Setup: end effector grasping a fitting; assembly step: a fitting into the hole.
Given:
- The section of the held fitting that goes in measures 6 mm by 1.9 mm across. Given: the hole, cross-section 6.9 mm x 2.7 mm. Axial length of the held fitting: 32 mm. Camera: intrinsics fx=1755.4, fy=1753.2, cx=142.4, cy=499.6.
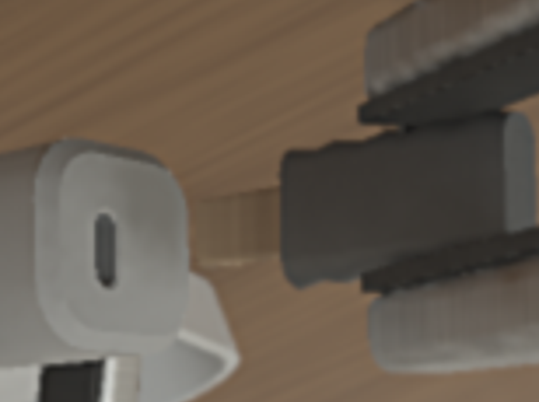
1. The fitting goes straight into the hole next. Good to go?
Yes. It's lined up and straight, so guide it straight in.
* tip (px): (202, 234)
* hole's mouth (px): (107, 249)
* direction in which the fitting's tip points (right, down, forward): [-0.74, 0.02, 0.68]
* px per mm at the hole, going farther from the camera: 7.4
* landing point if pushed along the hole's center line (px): (107, 249)
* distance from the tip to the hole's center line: 0.0 mm
